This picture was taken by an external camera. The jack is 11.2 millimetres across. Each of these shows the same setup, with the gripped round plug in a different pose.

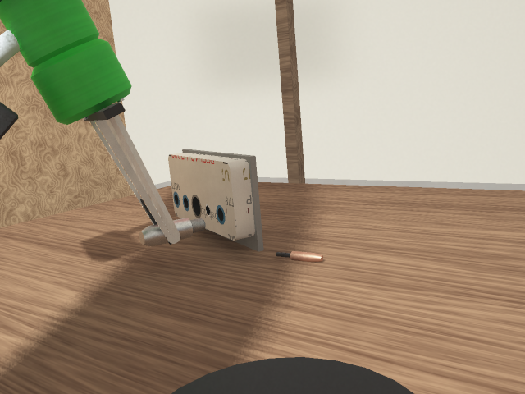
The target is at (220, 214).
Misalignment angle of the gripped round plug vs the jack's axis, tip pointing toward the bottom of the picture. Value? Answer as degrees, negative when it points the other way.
-1.2
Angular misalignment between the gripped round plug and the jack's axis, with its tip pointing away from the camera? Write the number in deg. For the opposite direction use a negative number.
4.1
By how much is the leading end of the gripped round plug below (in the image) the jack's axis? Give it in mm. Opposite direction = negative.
4.6
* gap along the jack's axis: 20.2 mm

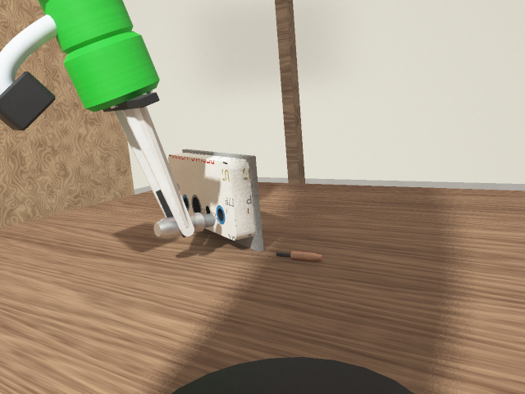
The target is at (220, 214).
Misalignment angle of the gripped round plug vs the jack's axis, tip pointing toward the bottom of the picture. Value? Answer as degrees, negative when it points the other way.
1.0
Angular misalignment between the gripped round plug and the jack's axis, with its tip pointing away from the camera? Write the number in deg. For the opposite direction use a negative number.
12.0
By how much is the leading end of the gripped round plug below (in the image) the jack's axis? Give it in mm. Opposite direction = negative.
2.7
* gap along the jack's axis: 8.6 mm

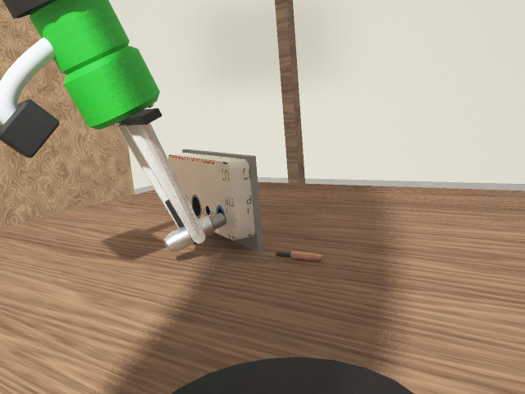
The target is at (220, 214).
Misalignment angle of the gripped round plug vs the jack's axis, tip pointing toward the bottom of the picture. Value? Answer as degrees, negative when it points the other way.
-13.2
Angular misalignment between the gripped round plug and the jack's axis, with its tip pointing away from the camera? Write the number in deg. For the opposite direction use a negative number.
-6.6
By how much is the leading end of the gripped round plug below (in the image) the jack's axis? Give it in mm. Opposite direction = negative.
3.2
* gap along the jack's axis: 1.7 mm
